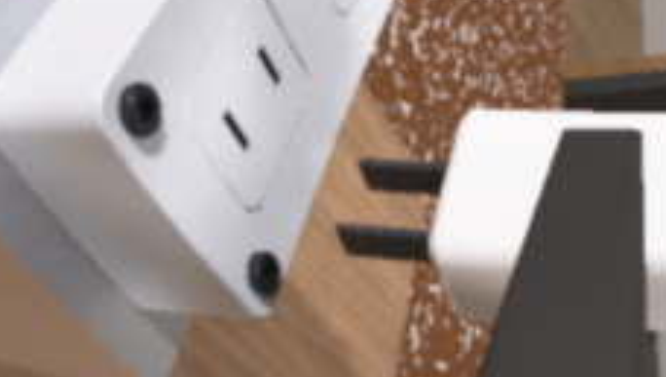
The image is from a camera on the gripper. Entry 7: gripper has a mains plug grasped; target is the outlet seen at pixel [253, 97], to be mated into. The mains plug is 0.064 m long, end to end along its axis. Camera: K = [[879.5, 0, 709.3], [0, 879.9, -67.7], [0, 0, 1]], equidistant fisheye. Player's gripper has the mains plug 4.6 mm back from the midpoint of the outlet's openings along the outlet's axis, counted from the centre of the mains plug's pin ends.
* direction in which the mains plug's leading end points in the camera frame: [-1.00, 0.00, 0.00]
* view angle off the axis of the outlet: 55 deg
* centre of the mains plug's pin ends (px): (351, 205)

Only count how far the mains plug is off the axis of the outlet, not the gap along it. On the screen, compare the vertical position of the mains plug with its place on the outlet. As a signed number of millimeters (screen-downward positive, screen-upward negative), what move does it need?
-16.0 mm

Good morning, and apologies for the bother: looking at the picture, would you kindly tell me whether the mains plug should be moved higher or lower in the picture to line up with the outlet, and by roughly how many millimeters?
Higher, by 16.0 mm

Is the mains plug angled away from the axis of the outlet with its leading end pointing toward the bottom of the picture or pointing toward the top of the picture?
up

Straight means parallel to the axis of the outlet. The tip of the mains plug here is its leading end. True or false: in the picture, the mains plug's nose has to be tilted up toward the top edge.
False
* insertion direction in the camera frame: [-0.99, 0.12, 0.08]
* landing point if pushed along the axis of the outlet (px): (326, 206)

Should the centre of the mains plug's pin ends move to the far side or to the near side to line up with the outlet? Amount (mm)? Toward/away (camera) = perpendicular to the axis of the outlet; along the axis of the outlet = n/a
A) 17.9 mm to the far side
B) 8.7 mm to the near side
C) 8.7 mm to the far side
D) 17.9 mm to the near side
D

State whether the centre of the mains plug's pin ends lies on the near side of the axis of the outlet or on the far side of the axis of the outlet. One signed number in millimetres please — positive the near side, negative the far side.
-17.9
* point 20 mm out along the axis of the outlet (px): (378, 89)

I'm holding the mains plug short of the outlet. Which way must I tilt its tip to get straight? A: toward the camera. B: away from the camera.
B
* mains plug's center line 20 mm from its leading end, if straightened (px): (472, 202)
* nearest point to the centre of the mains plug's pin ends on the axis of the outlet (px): (280, 95)
